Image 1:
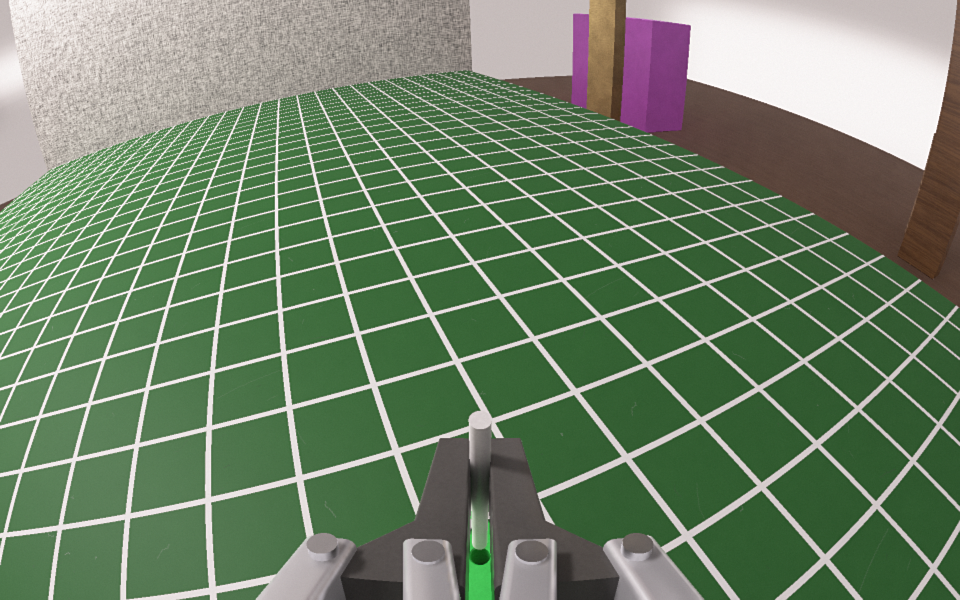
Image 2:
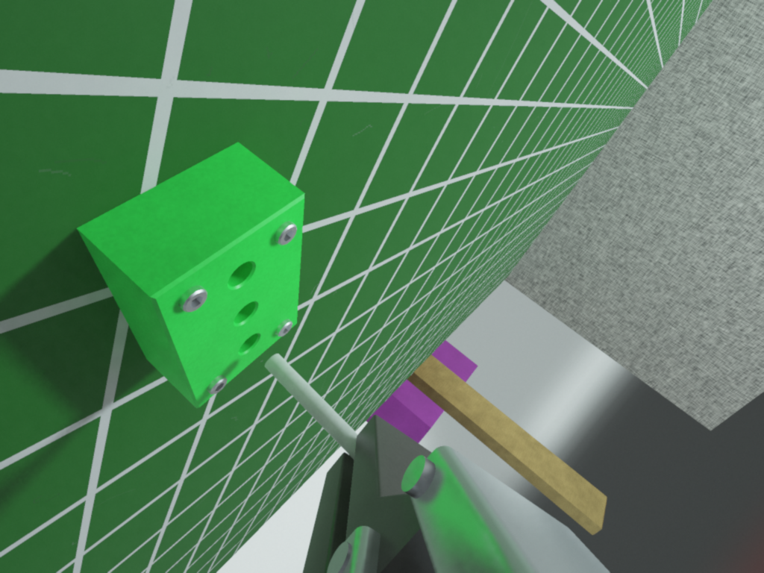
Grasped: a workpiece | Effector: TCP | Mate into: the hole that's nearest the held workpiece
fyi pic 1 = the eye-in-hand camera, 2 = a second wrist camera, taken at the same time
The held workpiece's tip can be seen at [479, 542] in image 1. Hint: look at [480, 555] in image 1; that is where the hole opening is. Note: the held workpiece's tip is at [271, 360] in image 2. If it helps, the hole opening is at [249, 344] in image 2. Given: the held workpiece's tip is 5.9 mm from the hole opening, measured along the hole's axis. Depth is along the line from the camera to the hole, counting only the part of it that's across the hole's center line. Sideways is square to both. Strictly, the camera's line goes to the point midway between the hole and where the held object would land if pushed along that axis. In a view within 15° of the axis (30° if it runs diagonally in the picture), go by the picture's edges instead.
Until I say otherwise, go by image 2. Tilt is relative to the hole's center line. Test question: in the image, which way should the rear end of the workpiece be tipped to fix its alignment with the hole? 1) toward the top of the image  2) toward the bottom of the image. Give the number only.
1
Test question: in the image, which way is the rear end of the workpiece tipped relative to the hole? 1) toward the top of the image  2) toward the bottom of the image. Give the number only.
2
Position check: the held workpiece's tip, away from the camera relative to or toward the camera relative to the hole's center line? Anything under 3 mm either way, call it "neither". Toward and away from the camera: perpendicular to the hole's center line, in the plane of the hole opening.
neither
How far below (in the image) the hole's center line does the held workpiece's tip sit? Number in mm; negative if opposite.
-0.6
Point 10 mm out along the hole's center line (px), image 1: [479, 540]
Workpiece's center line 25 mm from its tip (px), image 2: [352, 443]
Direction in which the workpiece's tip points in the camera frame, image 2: [-0.72, -0.63, 0.29]
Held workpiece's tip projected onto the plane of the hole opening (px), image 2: [253, 343]
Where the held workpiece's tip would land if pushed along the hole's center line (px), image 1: [480, 551]
